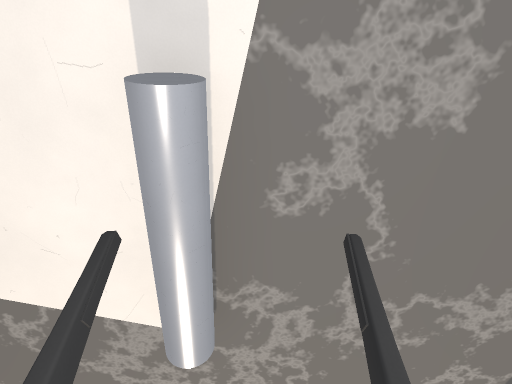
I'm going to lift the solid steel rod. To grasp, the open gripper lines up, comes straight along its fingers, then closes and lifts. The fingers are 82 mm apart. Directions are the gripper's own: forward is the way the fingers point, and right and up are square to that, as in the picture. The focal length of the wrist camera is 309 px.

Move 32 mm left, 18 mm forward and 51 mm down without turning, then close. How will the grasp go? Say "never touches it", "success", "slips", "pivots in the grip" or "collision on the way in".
slips
